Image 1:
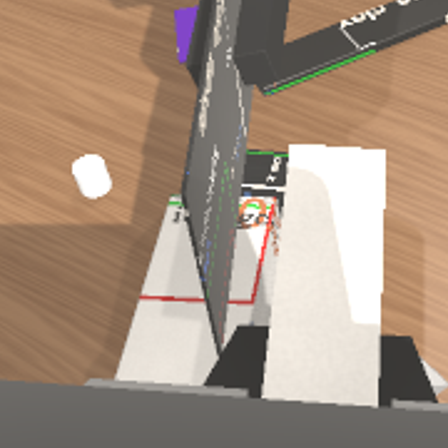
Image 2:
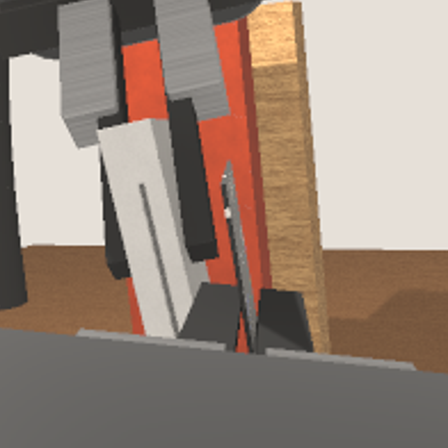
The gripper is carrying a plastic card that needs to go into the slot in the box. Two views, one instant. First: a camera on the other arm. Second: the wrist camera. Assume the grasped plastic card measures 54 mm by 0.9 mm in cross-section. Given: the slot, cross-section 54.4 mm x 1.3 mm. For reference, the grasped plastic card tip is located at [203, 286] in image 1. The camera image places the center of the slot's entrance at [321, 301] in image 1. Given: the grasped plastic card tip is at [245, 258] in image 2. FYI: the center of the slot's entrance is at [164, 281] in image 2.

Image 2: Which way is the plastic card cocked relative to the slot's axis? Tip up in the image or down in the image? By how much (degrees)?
0°
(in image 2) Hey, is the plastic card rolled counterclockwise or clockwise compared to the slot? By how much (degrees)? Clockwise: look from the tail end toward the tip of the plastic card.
clockwise, 3°
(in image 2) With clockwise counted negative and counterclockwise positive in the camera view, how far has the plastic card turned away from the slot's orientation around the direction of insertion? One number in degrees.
-3°
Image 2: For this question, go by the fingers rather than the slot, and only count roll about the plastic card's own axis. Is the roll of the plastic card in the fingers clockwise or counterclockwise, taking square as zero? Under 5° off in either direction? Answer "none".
counterclockwise
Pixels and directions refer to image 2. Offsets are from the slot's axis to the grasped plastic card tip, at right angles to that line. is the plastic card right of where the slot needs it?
yes
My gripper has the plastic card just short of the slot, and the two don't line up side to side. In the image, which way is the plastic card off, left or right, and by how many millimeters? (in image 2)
Right, 22.1 mm
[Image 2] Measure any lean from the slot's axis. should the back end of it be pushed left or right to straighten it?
left
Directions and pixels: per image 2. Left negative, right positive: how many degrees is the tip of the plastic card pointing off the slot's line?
-2°
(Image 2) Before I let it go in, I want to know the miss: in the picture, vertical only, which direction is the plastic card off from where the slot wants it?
Up
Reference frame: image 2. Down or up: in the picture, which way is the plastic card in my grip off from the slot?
up
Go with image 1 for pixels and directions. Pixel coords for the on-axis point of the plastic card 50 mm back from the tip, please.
[228, 105]
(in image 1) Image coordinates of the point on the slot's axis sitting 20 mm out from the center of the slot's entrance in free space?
[327, 220]
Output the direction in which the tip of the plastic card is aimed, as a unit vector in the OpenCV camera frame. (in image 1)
[-0.04, 0.81, -0.58]
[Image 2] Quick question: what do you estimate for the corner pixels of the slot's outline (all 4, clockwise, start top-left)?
[139, 188], [144, 187], [188, 371], [183, 372]
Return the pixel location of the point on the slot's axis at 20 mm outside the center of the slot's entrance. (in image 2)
[154, 296]
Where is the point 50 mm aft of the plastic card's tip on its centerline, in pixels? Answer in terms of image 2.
[247, 297]
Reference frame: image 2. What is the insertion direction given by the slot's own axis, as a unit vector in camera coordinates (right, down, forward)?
[0.01, -0.11, 0.99]
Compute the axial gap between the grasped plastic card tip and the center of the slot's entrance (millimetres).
0.5 mm
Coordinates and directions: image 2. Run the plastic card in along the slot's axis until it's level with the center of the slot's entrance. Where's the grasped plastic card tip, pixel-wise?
[245, 258]
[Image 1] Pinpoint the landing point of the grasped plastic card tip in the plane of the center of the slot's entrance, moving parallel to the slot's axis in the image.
[203, 288]
